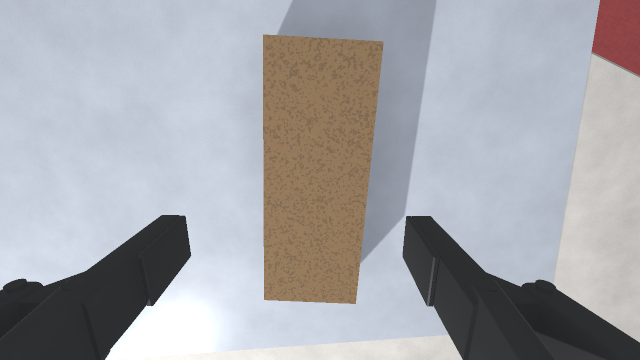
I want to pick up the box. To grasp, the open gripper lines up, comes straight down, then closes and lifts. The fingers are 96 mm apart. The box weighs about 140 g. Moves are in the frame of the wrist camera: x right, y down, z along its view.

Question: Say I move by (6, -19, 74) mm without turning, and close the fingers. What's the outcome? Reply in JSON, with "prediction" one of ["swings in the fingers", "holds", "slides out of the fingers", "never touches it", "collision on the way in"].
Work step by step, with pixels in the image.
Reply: Open fingertips: (244, 189) and (382, 189)
Their height above the table: 43 mm
Way in: clear.
Between the pads: nothing. They close 3 mm short of it.
Answer: {"prediction": "never touches it"}
